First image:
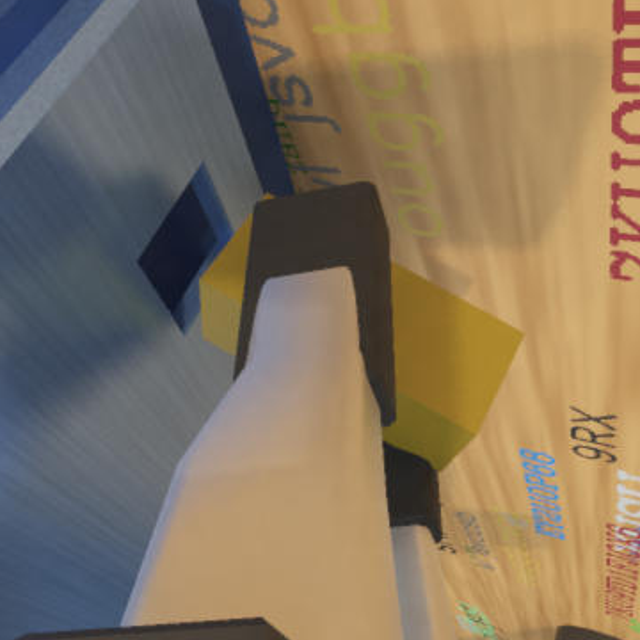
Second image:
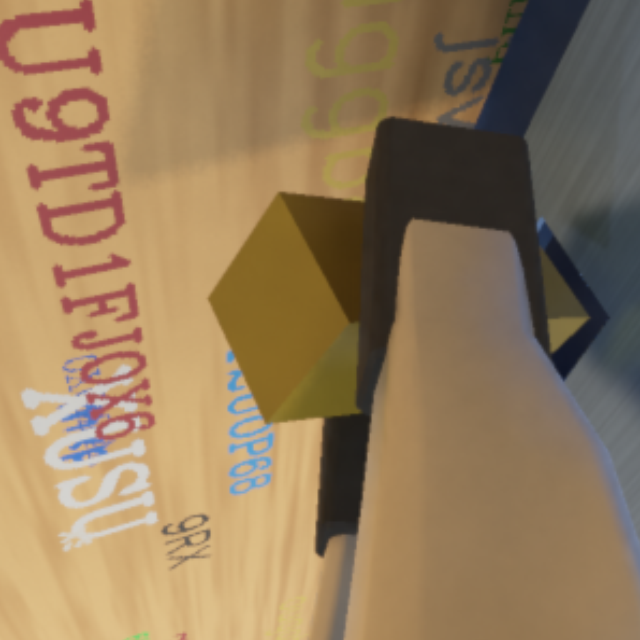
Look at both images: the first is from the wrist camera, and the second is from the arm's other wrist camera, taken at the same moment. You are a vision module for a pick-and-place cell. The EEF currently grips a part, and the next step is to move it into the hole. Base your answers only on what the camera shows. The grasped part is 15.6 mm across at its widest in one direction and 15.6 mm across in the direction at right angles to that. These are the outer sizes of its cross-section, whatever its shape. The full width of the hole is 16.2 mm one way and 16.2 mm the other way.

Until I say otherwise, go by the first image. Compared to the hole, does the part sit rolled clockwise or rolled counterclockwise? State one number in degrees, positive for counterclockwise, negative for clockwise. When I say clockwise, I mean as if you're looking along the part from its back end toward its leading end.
-2
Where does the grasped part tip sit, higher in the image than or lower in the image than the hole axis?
Lower
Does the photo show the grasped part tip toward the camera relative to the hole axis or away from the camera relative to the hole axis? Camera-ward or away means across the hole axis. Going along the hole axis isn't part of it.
Away
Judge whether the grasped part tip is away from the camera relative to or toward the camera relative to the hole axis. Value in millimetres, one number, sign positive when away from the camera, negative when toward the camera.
1.2
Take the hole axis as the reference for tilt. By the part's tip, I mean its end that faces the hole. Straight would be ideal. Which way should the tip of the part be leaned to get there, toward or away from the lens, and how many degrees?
Away from the lens, 12°
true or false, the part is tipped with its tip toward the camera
true
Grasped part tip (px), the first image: (233, 267)
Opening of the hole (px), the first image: (193, 252)
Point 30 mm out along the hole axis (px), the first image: (402, 306)
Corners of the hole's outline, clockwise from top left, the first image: (202, 165), (237, 244), (185, 332), (139, 261)
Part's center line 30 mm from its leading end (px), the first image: (430, 377)
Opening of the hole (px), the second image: (546, 309)
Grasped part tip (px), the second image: (514, 308)
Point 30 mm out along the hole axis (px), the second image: (336, 344)
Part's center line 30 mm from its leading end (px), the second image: (332, 309)
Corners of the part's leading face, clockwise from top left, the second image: (521, 219), (589, 317), (507, 395), (449, 299)
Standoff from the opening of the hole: 5.7 mm
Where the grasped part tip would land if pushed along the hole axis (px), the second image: (550, 302)
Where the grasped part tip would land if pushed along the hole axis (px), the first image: (197, 258)
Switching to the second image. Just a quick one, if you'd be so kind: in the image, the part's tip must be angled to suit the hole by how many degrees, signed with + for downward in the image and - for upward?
-5°
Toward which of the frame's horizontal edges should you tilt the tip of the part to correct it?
Toward the top edge
